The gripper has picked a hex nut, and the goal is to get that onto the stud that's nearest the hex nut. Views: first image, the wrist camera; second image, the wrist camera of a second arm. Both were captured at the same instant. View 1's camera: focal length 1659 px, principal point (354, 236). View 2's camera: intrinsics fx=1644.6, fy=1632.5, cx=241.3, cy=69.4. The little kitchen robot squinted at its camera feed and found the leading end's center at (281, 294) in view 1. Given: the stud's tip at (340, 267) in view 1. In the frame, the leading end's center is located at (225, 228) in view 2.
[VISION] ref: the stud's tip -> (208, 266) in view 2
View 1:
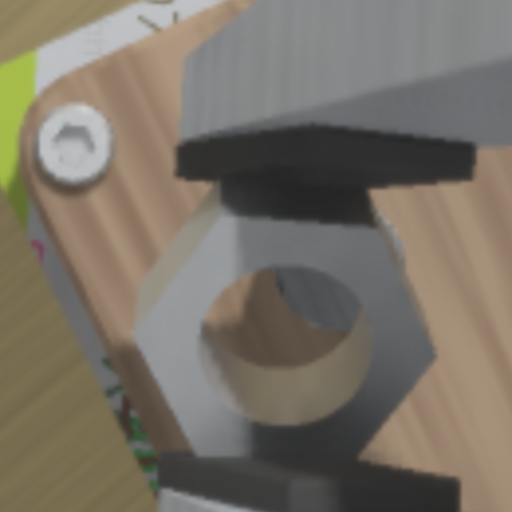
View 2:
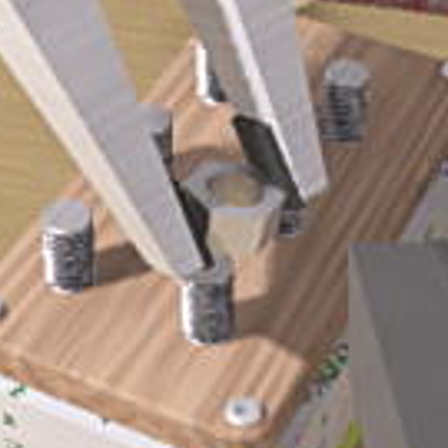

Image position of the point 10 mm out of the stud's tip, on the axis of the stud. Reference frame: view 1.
(351, 288)
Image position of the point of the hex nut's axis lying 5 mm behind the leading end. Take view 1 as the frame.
(284, 324)
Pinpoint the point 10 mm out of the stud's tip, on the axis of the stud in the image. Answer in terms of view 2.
(209, 227)
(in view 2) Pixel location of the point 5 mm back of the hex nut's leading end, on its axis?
(231, 205)
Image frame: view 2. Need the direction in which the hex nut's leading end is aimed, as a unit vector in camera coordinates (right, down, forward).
[-0.20, 0.84, 0.50]
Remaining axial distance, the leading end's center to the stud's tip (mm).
13.7 mm
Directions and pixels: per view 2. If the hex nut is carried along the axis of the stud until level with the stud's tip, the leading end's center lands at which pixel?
(224, 281)
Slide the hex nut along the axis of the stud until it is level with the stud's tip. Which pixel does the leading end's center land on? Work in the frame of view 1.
(275, 265)
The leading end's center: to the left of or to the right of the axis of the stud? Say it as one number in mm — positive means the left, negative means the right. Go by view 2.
-2.9
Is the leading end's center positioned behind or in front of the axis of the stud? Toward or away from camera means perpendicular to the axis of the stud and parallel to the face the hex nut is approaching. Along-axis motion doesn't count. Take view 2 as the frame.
in front
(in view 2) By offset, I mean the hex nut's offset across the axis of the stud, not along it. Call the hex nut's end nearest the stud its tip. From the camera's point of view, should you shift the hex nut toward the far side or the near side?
The far side
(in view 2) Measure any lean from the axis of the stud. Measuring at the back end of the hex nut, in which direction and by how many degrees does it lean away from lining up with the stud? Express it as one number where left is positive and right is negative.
-10°
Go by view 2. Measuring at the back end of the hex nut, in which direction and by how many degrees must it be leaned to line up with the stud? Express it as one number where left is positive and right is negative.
+10°
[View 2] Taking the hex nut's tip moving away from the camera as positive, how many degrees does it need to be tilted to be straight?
8°
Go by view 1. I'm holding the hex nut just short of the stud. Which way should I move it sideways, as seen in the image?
Right.
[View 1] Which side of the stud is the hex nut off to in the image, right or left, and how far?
Left, 4.8 mm
